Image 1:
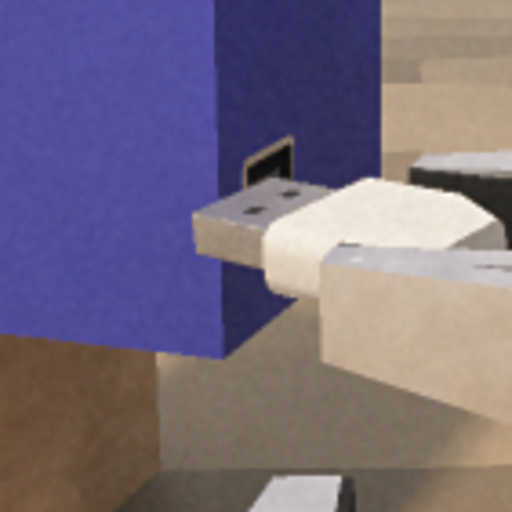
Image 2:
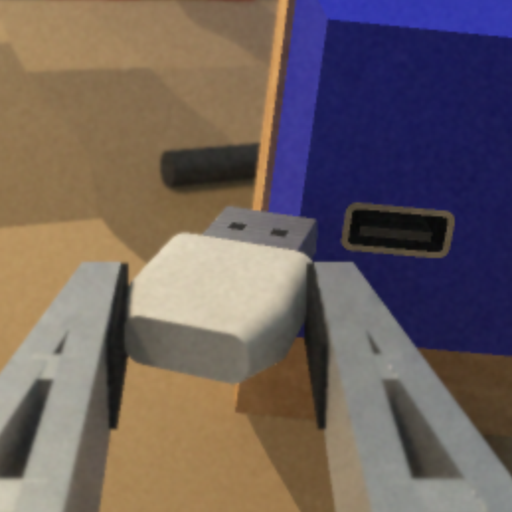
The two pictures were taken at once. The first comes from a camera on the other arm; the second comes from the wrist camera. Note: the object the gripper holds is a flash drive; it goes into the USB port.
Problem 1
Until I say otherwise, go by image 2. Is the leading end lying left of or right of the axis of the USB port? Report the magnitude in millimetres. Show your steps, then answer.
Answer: Leading end at [271, 228], USB port at [397, 230]
Gap along the axis ≈ 3.7 mm
Pushed straight in, it lands at [269, 215]
Its miss has a component of 119.9 px left
Scale that way ≈ 7.65 px/mm
Offset = 119.9 / 7.65 = 15.7 mm
So: 15.7 mm left

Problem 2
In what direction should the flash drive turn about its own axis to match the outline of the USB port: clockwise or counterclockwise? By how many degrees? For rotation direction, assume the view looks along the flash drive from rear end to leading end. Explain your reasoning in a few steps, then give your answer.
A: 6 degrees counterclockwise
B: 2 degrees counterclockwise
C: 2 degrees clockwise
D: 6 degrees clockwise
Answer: Across its leading end, its midline runs from [226, 221] to [317, 235]
Matched to the USB port, that would run from [226, 216] to [316, 240]
So it's rolled about 6° counterclockwise
So: D

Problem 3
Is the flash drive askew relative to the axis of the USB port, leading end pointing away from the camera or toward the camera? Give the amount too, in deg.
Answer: 9 degrees away

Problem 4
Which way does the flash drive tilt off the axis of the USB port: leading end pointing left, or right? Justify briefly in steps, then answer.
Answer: Leading end at [271, 228]
20 mm back along its center line: [218, 302]
If it were straight, that would be at [282, 317]
The difference has a component of 58.2 px left
At about 9.38 px/mm, that's 58.2 / 9.38 = 6.2 mm
Its rear end leans asin(6.2 / 20) = 18° that way, so its leading end points right
So: Right

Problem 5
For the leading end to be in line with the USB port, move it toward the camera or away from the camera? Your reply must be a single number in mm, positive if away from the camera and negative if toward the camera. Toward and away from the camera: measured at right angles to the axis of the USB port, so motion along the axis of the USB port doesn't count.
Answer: 6.8
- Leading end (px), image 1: [234, 214]
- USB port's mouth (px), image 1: [269, 176]
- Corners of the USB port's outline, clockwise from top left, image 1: [245, 167], [291, 141], [291, 184], [246, 213]
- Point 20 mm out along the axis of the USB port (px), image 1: [436, 190]
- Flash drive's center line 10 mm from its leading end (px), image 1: [306, 230]
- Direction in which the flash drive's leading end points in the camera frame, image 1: [-0.81, -0.12, 0.57]
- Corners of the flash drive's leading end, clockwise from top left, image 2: [226, 205], [317, 218], [316, 252], [226, 237]
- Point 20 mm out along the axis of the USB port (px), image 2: [433, 316]
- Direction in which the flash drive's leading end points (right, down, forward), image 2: [0.34, -0.22, 0.92]
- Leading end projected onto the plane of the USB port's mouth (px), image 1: [202, 211]

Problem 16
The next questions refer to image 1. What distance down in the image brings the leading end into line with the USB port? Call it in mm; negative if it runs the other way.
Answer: -4.4
